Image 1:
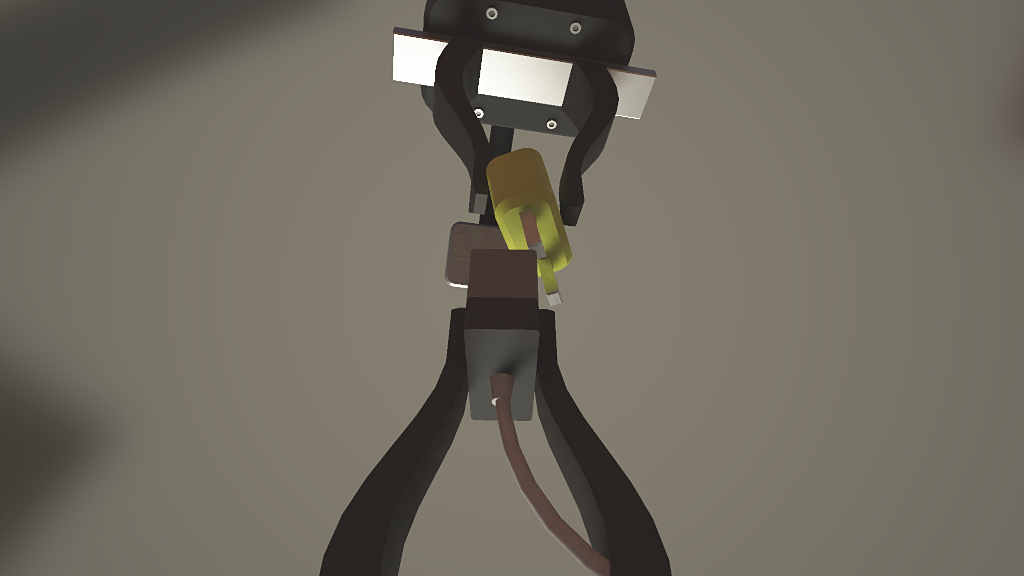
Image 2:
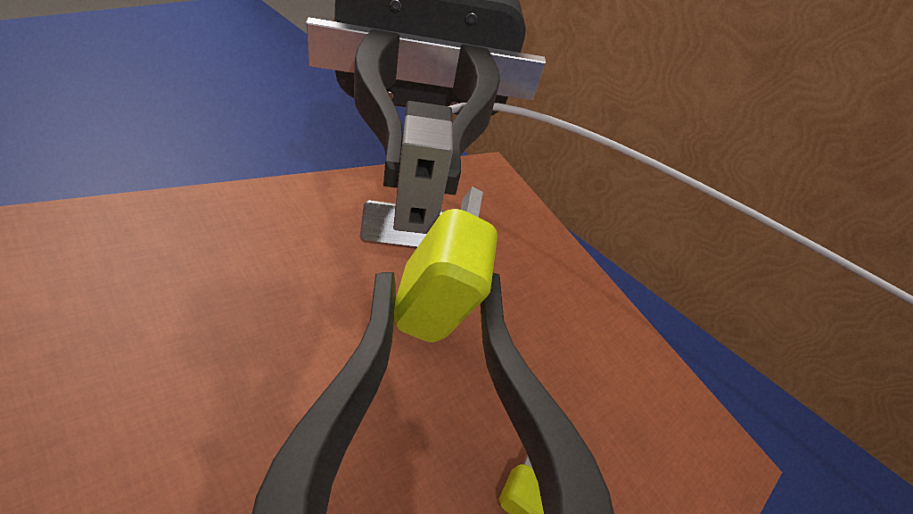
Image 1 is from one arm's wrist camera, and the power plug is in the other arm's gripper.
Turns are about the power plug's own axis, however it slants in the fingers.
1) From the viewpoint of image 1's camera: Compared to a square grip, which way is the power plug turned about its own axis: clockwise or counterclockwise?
counterclockwise

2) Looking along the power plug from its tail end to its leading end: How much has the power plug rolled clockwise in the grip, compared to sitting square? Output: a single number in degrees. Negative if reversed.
26

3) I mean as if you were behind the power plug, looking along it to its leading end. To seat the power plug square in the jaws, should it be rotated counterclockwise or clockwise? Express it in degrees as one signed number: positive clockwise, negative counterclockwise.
-26
